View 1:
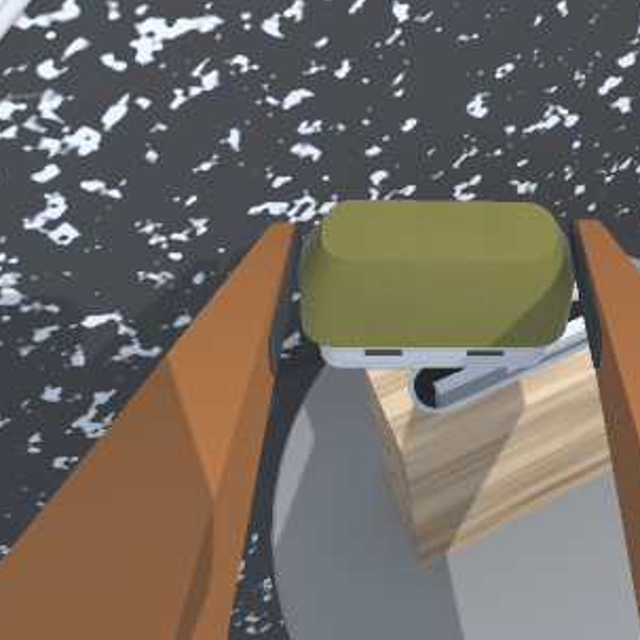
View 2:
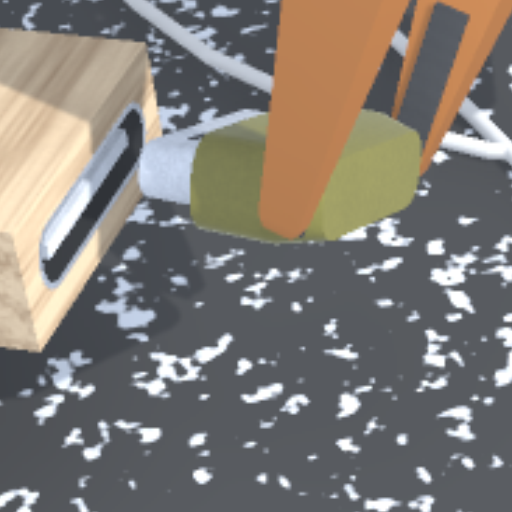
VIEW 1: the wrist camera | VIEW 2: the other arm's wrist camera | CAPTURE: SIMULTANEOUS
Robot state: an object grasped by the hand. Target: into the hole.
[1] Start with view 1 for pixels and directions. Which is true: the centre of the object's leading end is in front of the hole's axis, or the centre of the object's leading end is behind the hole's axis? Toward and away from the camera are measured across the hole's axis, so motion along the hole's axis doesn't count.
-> In front

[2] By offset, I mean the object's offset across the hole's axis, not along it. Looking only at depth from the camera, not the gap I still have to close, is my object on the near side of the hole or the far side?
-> It's on the near side.

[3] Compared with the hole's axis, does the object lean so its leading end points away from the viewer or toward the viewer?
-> Toward

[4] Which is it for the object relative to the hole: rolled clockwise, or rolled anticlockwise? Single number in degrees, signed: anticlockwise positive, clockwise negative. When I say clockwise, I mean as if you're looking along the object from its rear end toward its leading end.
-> -24

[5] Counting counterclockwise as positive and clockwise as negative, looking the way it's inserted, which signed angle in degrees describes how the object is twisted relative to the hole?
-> -24°
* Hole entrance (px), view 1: (513, 351)
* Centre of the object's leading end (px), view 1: (433, 346)
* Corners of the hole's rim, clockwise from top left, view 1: (407, 374), (592, 292), (615, 328), (426, 415)
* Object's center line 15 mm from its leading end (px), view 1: (437, 279)
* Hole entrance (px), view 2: (94, 193)
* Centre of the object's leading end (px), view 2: (197, 151)
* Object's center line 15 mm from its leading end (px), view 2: (301, 170)
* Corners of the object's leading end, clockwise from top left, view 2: (138, 142), (254, 105), (250, 158), (136, 200)
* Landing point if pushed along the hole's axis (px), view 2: (132, 143)
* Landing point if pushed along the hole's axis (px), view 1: (436, 380)
